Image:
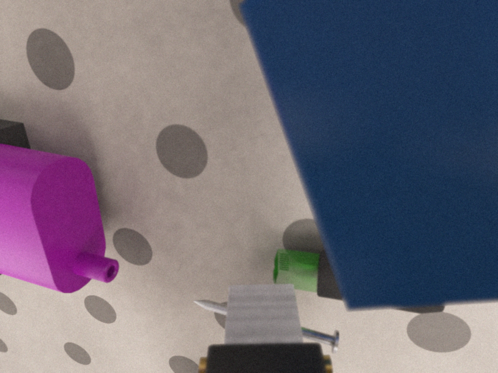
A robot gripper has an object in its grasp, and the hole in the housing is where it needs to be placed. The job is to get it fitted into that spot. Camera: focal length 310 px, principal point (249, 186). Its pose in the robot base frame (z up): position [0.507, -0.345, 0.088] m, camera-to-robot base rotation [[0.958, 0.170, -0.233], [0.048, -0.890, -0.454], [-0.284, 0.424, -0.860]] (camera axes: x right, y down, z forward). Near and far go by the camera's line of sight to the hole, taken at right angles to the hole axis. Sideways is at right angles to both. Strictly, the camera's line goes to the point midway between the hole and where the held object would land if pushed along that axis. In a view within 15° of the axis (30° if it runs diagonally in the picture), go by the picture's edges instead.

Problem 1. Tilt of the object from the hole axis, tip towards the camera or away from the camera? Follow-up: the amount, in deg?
3° towards

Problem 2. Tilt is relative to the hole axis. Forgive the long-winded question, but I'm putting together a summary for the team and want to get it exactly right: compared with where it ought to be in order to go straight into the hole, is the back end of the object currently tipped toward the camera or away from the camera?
Away

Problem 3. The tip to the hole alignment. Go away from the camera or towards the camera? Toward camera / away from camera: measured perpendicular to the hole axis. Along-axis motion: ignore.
Towards

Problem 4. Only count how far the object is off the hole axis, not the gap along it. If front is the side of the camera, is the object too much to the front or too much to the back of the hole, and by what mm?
Too much to the back, 3.3 mm.

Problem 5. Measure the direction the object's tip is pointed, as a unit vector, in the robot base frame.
[-1.00, 0.04, 0.03]

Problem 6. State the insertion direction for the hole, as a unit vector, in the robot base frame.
[-1.00, 0.01, 0.00]

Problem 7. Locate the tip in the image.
(194, 300)

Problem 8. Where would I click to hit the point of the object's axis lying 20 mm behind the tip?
(248, 316)

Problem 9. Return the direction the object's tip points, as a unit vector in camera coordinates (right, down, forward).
[-0.96, -0.20, 0.19]

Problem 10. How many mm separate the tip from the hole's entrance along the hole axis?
32.8 mm

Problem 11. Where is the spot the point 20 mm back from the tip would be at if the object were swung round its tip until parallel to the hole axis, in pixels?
(248, 316)

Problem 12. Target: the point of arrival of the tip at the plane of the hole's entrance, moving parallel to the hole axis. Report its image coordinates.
(114, 278)
